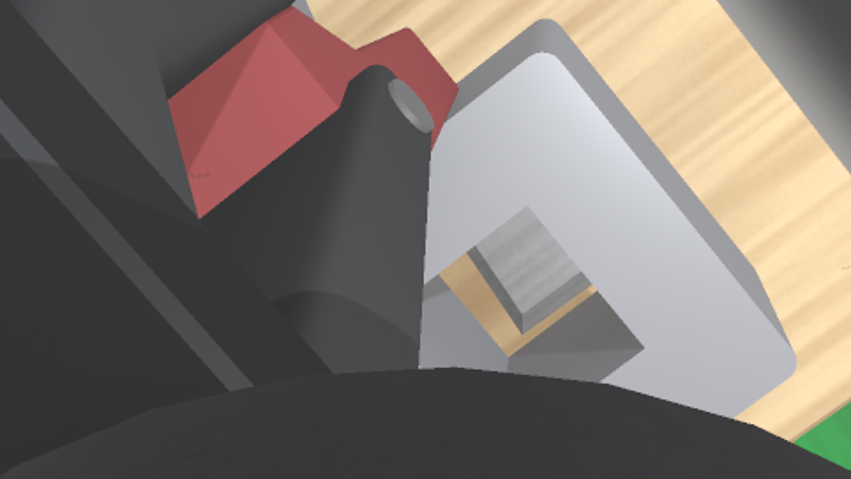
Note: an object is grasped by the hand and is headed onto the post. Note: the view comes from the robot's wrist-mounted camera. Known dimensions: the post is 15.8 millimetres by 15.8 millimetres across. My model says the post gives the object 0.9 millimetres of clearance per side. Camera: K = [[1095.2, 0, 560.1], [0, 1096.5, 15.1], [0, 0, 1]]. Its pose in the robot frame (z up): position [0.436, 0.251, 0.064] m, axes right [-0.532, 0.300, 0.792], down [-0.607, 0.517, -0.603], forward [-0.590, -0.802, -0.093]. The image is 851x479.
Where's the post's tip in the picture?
[533, 243]
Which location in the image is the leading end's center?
[520, 252]
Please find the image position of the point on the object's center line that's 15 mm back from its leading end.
[515, 307]
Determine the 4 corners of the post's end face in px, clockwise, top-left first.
[465, 230], [543, 172], [602, 255], [522, 314]
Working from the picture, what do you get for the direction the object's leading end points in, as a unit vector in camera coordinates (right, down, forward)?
[0.00, -0.15, 0.99]
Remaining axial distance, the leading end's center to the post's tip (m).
Hard to tell when looking along the axis: roughly 0.000 to 0.010 m. A side view would settle it.
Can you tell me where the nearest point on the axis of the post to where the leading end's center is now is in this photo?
[519, 249]
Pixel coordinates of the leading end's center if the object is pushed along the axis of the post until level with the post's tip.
[534, 245]
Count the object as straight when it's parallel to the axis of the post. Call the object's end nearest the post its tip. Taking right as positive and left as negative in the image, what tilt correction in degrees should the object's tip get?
10°
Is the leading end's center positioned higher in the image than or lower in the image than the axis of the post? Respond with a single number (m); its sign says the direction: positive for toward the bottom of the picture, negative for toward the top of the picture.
0.000
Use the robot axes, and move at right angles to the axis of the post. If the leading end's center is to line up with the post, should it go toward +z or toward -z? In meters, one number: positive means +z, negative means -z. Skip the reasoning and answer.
0.000
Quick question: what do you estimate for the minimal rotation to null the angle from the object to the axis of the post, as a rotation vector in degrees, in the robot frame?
[0, 0, -18]
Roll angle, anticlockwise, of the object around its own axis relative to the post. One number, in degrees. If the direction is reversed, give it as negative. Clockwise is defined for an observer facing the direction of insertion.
1
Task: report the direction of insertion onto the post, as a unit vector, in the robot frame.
[-0.73, -0.68, 0.00]
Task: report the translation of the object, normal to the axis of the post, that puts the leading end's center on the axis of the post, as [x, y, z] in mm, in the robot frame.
[0.2, -0.2, 0.1]
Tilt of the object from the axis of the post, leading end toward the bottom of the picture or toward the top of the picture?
Up
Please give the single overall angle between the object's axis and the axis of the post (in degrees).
18
